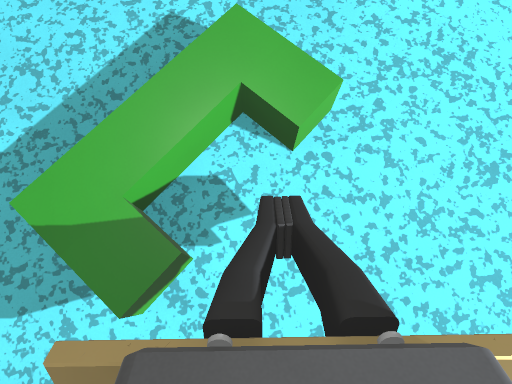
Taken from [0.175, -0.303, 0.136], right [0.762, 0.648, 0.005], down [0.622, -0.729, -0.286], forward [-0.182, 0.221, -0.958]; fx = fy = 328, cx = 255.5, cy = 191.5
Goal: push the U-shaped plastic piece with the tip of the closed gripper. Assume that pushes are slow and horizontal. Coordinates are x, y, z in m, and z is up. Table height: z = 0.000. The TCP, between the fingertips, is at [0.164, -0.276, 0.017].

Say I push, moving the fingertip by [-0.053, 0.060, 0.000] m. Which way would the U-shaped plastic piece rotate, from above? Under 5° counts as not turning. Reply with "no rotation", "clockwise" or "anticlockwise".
anticlockwise

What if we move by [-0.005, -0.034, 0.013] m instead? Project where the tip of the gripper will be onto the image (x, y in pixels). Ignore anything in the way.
[202, 274]
